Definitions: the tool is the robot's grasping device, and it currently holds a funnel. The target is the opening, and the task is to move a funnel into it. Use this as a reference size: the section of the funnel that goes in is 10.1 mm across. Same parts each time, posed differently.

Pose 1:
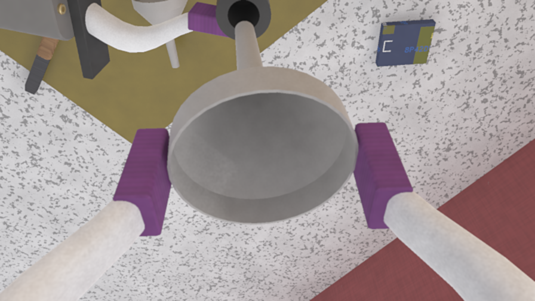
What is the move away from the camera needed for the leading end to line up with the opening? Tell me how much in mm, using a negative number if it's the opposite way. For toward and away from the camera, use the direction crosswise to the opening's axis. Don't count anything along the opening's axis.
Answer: -5.2
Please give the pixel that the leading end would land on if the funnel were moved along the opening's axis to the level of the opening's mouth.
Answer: (244, 27)

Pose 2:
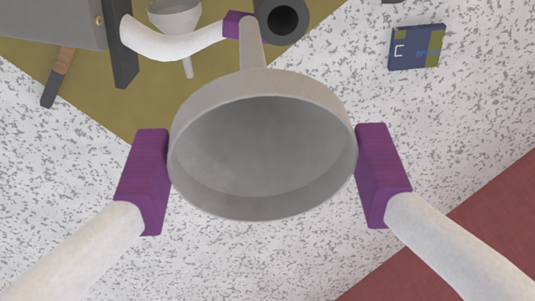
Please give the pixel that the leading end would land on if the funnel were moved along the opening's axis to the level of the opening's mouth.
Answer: (248, 23)
